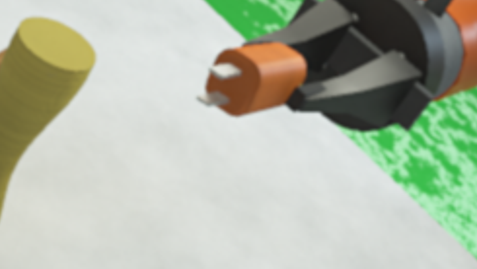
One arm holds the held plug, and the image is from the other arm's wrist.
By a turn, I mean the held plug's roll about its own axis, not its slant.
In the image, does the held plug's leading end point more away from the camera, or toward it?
toward
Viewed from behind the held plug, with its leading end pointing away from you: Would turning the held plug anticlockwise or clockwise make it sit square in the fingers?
anticlockwise
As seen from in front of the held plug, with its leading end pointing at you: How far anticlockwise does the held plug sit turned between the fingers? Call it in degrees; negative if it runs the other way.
+8.2
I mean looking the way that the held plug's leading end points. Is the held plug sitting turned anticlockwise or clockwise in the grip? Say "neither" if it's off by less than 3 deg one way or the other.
clockwise
